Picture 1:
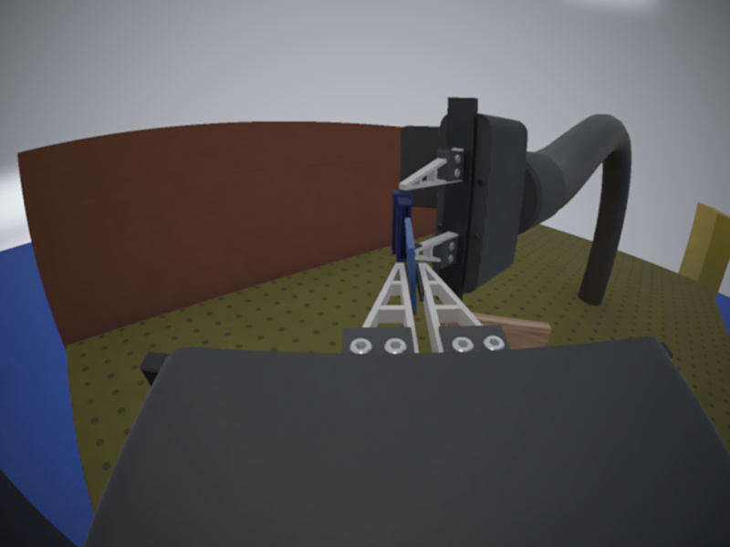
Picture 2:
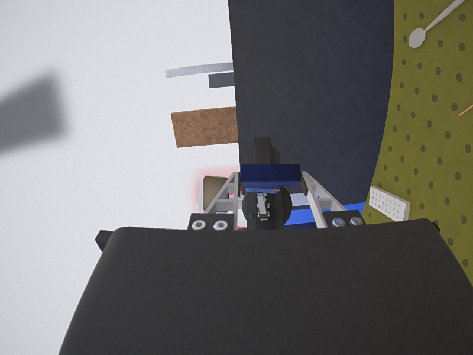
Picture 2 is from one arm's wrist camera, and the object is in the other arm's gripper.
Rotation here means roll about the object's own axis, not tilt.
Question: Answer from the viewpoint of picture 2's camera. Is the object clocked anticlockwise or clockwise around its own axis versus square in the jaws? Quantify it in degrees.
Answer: Clockwise, 5°

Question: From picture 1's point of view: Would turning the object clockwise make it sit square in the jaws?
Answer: Yes

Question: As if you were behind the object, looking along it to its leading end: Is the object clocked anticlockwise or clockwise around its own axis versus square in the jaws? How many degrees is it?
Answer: Anticlockwise, 5°

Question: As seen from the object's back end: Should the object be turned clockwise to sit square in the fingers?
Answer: Yes
